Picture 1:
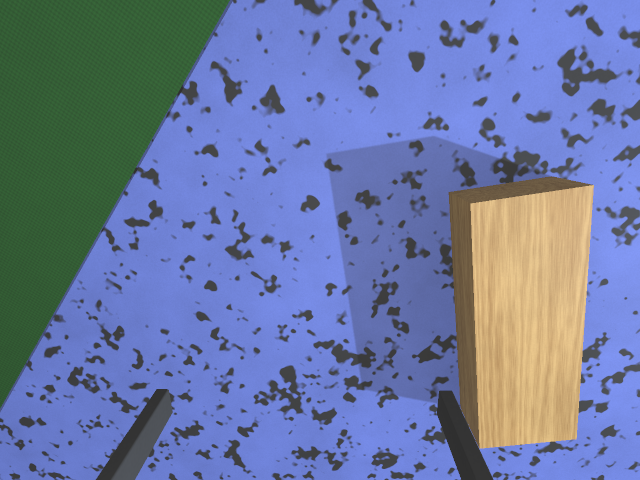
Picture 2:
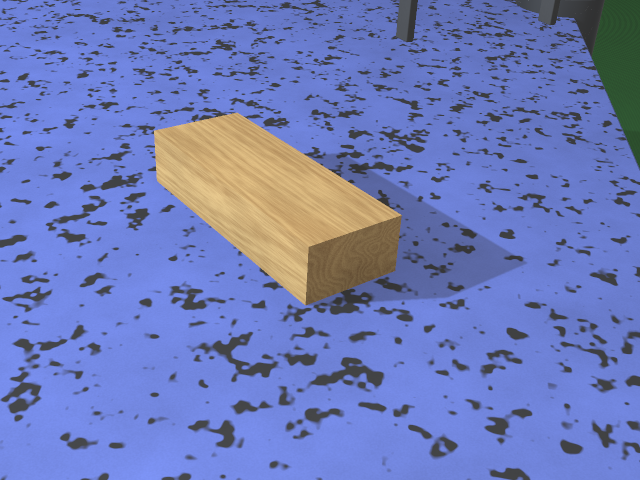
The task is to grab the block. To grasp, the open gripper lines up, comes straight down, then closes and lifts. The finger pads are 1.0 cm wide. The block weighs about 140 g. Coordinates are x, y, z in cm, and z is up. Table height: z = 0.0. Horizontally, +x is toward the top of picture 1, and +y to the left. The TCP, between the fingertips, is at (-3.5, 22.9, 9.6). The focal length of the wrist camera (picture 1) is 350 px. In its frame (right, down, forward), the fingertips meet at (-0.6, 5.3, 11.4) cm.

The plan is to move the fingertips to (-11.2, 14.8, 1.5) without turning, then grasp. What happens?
A finger hits the block on the way in.

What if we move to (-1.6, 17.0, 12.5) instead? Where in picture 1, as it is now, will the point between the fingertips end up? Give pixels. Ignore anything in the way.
(553, 431)

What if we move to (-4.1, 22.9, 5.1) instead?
(310, 338)

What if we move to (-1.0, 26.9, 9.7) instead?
(171, 333)

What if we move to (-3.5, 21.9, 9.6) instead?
(332, 401)

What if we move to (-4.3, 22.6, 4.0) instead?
(317, 330)

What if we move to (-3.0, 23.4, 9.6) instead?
(289, 387)
